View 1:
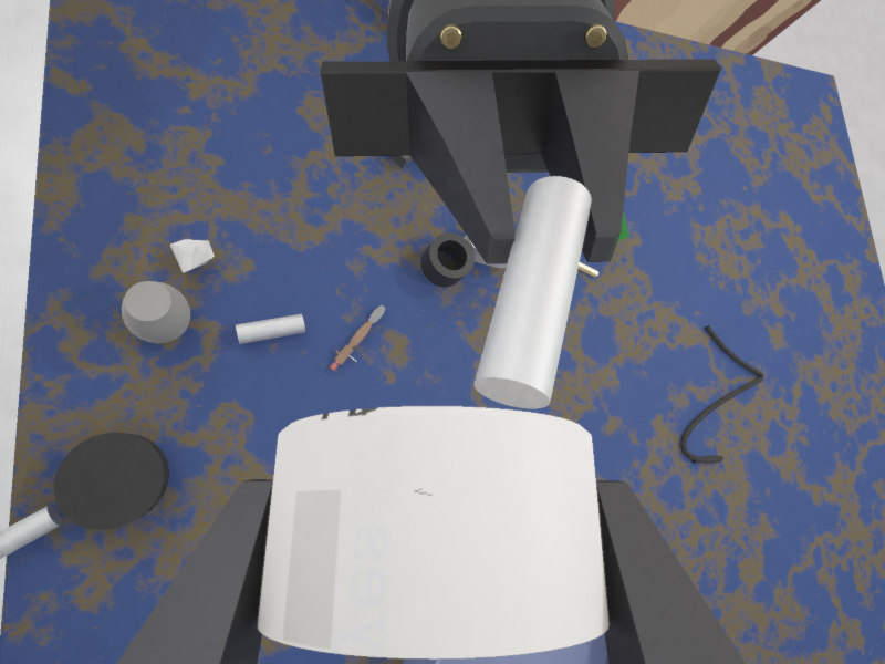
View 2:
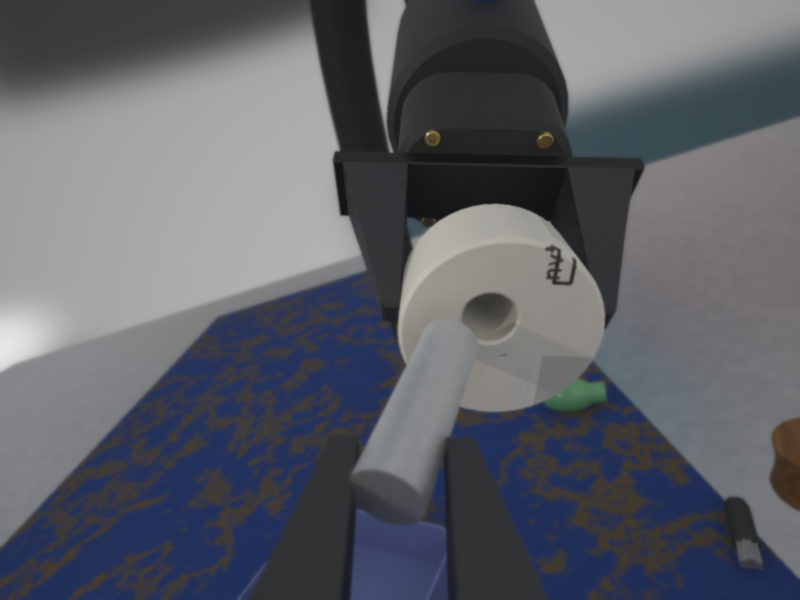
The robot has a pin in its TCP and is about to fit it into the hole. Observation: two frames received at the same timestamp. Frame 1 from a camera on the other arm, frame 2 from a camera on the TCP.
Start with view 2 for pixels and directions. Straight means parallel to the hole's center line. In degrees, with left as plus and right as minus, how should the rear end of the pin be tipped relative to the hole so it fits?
-16°
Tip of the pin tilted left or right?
Right
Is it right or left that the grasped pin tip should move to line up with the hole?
right
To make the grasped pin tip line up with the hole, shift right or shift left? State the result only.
right
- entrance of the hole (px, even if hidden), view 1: [454, 432]
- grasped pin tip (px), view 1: [511, 393]
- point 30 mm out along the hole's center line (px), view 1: [453, 260]
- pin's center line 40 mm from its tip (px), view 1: [556, 205]
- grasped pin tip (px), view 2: [449, 342]
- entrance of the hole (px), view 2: [489, 319]
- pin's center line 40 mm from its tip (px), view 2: [389, 490]
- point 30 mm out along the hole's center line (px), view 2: [510, 404]
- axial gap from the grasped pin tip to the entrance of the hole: 6.8 mm
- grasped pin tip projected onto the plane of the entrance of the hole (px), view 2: [448, 327]
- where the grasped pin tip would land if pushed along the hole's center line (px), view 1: [513, 435]
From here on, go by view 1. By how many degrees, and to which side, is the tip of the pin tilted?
15° to the left
